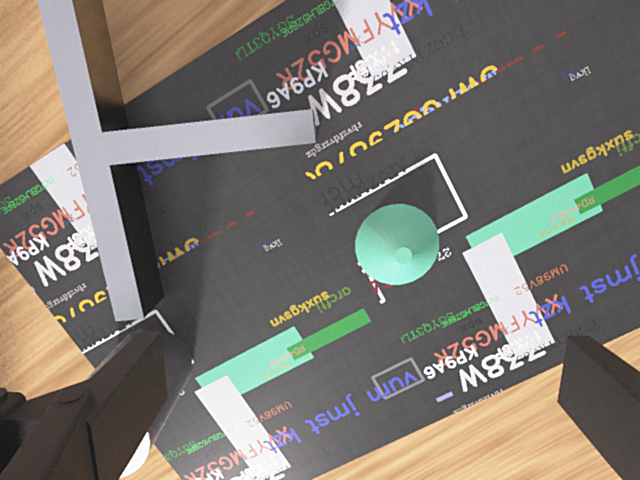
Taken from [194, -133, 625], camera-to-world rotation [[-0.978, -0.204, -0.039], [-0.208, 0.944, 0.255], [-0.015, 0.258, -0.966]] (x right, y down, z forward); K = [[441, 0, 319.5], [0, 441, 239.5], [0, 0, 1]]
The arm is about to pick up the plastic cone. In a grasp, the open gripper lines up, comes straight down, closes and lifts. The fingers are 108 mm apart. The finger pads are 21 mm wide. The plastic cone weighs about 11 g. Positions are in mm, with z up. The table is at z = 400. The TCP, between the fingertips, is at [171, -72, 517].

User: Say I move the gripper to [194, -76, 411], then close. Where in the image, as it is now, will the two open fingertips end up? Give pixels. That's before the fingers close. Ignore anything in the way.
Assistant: [196, 237] and [410, 238]

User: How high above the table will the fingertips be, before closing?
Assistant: 11 mm

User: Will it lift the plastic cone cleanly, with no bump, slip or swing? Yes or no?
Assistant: No
